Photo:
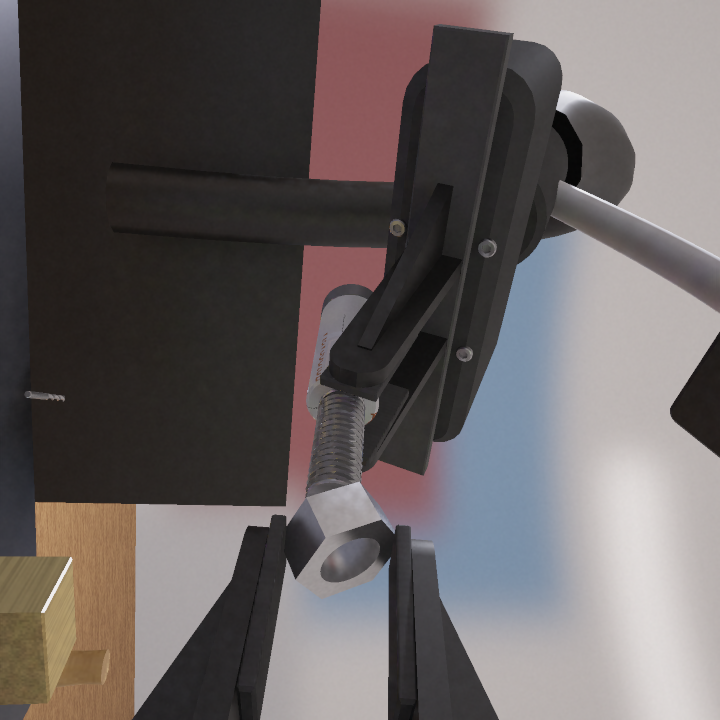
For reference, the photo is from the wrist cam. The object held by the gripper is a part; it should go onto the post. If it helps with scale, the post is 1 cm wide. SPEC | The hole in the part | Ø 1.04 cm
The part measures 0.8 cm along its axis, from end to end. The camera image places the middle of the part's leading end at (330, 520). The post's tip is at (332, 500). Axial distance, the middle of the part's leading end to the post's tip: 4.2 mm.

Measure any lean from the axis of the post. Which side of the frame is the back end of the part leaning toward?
Right
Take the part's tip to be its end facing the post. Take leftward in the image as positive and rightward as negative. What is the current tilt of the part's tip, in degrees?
27°
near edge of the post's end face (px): (334, 481)
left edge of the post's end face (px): (305, 498)
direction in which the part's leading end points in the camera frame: [-0.42, -0.56, 0.72]
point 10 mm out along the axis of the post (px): (327, 548)
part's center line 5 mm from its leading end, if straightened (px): (327, 544)
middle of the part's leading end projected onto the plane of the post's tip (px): (332, 500)
